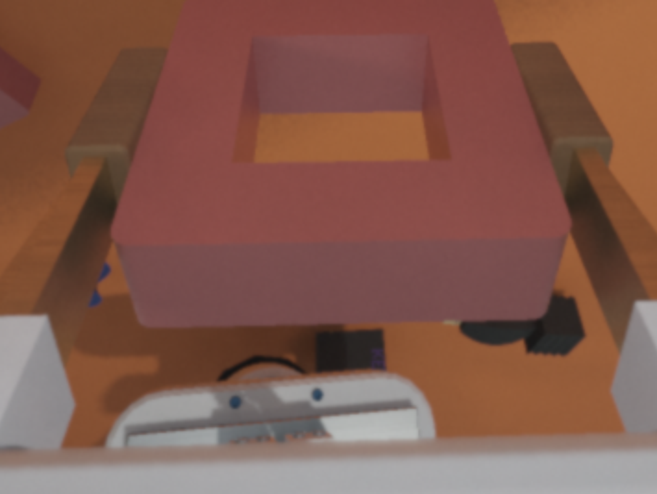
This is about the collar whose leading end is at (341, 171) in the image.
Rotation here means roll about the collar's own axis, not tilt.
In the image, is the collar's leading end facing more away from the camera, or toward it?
away
